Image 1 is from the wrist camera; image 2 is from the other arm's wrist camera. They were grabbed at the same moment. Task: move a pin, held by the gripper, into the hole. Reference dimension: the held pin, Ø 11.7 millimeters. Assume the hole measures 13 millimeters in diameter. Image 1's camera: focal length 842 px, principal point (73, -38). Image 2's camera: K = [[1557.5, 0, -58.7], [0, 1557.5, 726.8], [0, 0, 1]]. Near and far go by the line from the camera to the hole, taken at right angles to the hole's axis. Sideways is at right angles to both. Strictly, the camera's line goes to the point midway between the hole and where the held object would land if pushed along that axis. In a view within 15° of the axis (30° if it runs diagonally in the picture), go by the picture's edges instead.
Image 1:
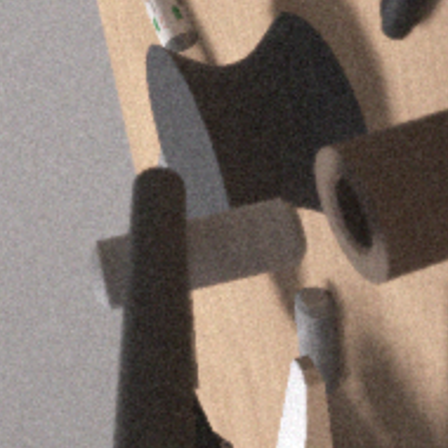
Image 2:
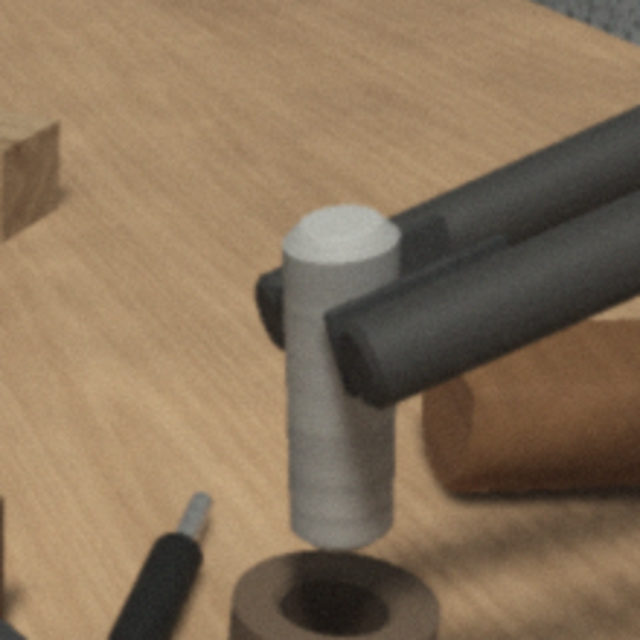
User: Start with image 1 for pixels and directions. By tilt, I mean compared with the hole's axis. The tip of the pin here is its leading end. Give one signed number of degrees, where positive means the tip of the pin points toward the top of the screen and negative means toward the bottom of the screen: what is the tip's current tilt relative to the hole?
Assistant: -5
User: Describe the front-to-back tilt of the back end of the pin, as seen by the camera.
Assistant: Leaning away from the camera
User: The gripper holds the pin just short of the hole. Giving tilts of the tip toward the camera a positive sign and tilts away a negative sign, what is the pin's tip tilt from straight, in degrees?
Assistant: +6°
